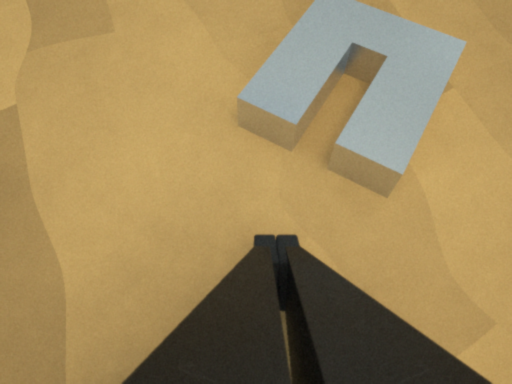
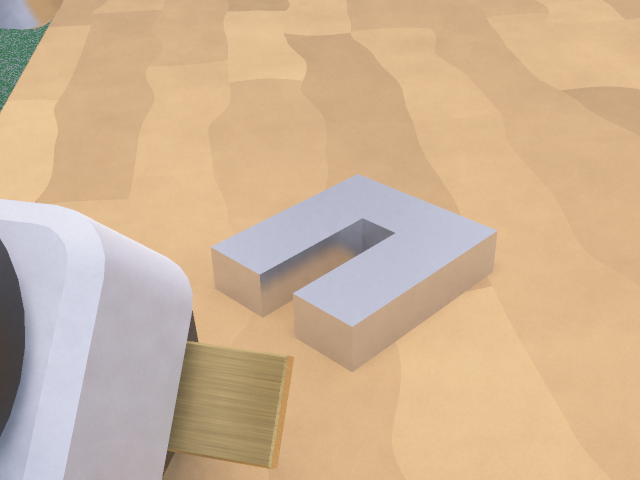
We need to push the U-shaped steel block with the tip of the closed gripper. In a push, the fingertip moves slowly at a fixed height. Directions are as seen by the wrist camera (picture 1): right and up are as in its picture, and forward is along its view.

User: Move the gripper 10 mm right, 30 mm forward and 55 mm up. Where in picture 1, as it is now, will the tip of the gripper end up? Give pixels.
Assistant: (296, 118)

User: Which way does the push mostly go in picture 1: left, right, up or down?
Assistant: up

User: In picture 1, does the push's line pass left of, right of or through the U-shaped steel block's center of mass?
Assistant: Left of it

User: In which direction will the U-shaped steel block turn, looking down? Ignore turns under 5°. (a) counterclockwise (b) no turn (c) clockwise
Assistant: c

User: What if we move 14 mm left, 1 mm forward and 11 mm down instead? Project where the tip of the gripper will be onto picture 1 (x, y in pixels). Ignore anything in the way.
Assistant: (237, 286)

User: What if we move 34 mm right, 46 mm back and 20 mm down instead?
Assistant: (423, 370)
